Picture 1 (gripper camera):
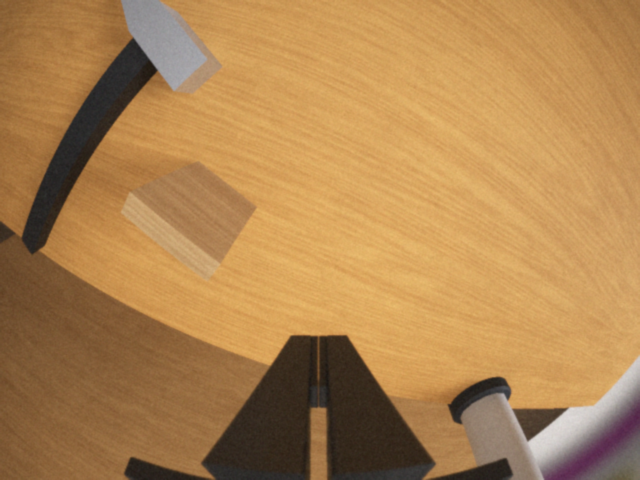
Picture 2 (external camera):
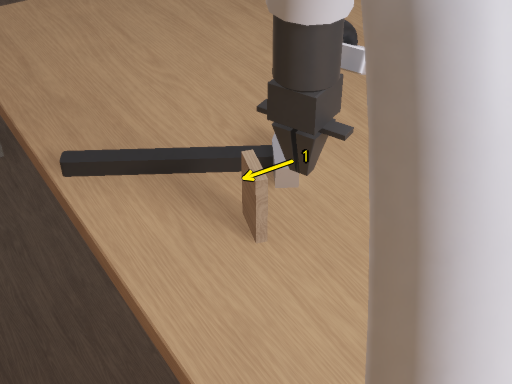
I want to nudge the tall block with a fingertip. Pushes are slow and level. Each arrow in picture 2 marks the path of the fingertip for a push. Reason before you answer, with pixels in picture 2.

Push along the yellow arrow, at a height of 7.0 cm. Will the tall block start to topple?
Center of mass: [254, 196]
Path: [292, 161] to [244, 178]
The push is 7.0 cm up, and the edge of the base is 0.7 cm past the center of mass.
Tipping takes table friction over about 0.1, and most tables have more.
Answer: Yes
